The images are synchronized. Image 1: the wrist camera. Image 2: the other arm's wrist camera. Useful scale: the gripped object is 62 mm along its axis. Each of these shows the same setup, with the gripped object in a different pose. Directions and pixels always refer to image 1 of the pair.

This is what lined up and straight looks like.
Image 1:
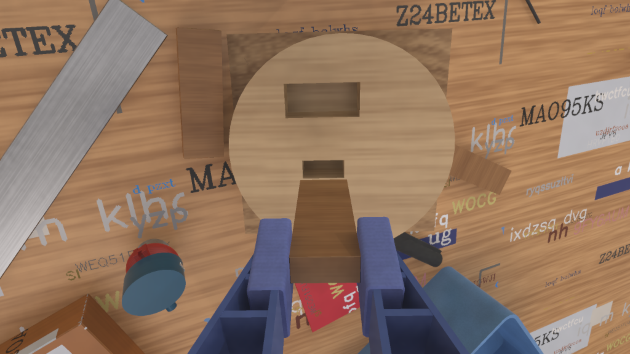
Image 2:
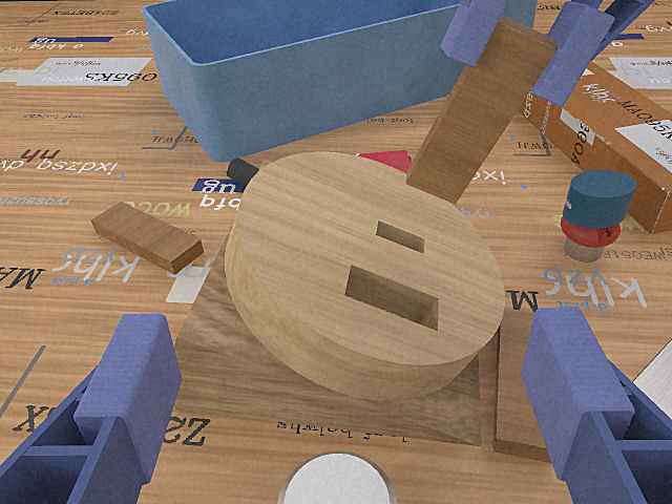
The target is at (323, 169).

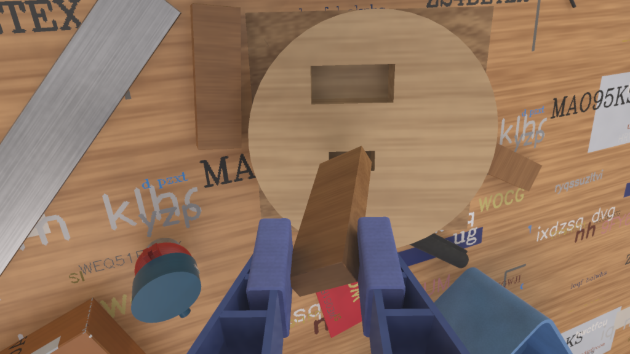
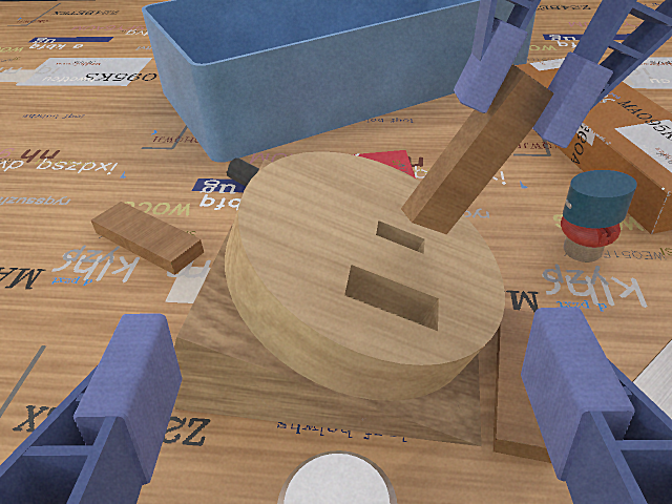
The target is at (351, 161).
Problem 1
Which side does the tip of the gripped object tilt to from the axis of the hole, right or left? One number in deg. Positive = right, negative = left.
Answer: 13

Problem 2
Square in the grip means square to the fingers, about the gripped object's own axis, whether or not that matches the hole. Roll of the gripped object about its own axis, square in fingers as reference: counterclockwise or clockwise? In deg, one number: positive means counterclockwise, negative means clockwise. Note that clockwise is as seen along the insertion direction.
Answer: 31

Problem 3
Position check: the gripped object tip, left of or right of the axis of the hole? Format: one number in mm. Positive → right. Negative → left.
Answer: -2.8

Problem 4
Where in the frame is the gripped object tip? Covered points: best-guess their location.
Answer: (345, 162)

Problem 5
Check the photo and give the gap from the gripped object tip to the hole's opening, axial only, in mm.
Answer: 13.5 mm

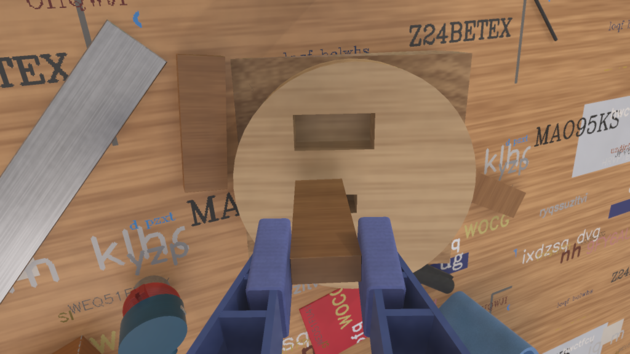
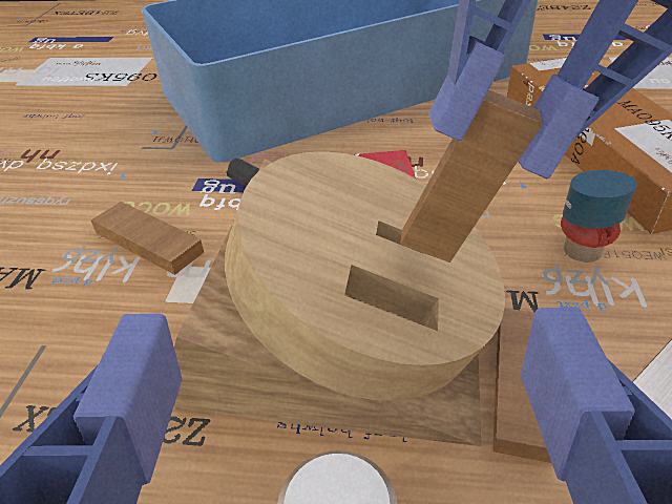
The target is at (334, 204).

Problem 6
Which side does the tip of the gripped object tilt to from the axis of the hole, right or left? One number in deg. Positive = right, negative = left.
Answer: -2

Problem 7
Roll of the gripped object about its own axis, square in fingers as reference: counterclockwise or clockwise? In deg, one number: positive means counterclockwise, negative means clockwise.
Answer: 1

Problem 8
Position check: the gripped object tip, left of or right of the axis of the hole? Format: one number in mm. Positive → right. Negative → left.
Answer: -6.5

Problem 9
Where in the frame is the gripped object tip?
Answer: (318, 188)

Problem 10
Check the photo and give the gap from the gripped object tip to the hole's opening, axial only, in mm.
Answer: 8.7 mm
